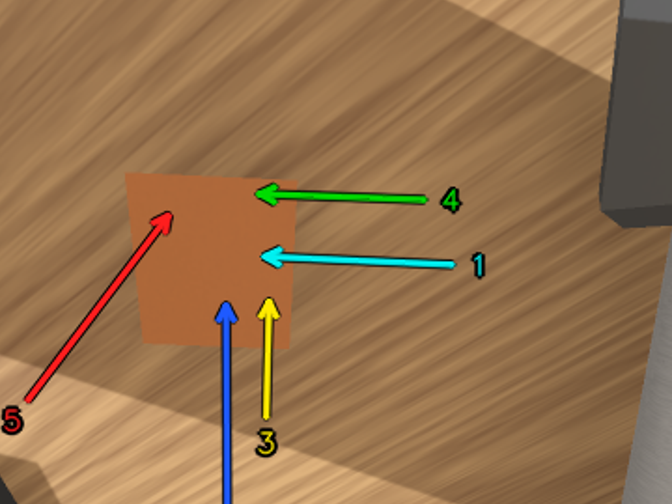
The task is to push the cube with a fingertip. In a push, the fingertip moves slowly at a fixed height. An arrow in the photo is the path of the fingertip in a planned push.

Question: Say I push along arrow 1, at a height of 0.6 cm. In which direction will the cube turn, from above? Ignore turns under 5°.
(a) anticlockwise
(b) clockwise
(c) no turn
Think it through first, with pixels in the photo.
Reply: The push goes from (452, 264) to (264, 256).
In the photo, it goes mostly left.
The center of mass is at (223, 259). Projected to the push's height, it's at (226, 256).
The push's line passes through the center of mass.
Pushing left, through the center of mass, slides it with almost no turn.
Answer: c
